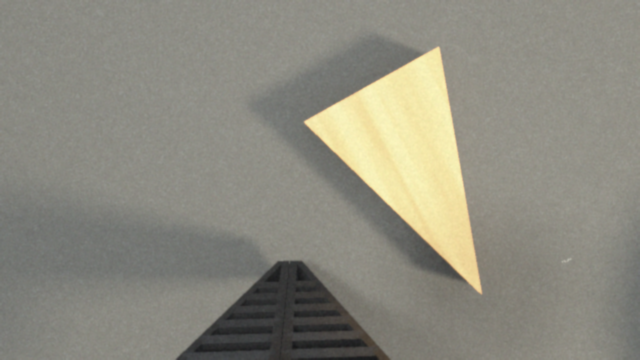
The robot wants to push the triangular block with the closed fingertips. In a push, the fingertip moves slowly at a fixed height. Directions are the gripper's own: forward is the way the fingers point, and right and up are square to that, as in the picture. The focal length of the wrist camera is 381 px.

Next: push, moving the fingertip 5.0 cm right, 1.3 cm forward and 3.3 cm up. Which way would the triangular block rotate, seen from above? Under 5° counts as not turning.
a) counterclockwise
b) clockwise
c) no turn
a

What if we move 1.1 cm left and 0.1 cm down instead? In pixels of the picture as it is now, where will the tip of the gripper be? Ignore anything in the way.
[263, 278]
